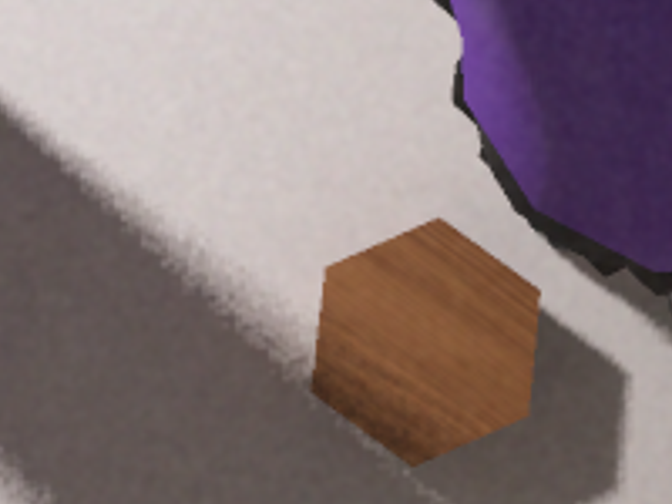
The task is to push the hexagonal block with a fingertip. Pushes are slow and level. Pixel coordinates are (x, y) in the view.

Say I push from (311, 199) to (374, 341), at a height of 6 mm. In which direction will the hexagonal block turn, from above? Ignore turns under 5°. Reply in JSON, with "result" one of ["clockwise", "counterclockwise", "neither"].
{"result": "counterclockwise"}

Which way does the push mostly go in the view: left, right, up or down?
down
